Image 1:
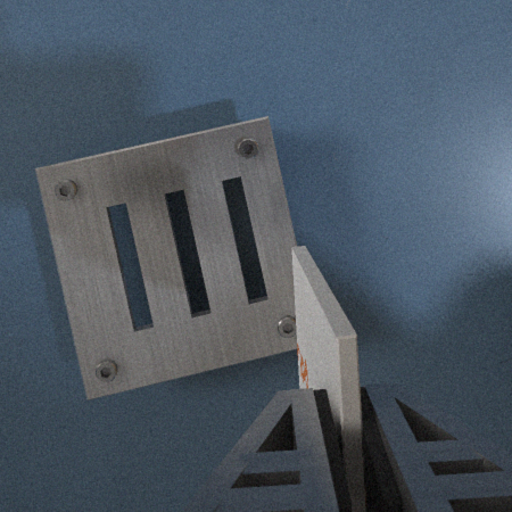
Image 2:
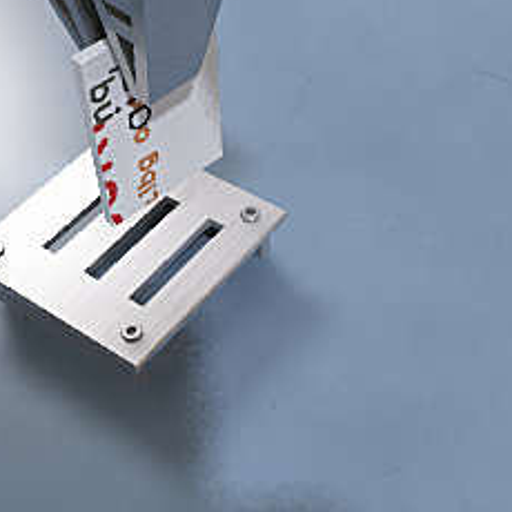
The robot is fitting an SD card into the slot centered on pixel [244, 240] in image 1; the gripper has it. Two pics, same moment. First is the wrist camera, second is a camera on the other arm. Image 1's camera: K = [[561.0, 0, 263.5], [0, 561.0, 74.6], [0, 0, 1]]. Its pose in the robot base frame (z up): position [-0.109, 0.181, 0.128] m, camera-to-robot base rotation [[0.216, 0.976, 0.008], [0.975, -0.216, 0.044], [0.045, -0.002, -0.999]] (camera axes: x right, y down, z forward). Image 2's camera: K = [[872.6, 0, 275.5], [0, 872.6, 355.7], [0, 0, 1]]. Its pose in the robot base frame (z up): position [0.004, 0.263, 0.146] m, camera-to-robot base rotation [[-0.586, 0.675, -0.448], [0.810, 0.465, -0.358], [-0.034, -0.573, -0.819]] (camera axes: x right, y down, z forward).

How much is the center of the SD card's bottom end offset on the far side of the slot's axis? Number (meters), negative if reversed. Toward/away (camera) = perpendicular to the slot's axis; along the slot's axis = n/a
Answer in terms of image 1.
0.0057

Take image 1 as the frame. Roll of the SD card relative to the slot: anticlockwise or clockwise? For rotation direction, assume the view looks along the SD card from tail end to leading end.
Clockwise

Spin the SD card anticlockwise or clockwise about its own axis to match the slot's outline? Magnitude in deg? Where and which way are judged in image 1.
9° anticlockwise
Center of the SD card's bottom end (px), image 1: (302, 324)
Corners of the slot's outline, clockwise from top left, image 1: (221, 180), (240, 176), (268, 299), (248, 304)
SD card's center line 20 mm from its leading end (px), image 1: (329, 394)
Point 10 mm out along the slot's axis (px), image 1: (245, 256)
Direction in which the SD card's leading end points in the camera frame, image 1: [-0.09, 0.03, 1.00]
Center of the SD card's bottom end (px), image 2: (165, 188)
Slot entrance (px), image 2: (177, 260)
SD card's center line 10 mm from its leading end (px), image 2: (160, 142)
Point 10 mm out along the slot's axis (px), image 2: (170, 226)
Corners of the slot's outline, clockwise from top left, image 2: (127, 297), (209, 217), (224, 226), (143, 307)
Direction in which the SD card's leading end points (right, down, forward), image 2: [-0.01, 0.56, 0.83]
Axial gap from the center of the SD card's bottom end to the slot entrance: 0.0292 m
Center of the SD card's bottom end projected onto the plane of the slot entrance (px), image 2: (186, 296)
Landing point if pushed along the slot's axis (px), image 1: (286, 261)

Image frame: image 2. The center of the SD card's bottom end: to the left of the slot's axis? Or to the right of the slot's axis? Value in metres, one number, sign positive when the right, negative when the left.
0.0004
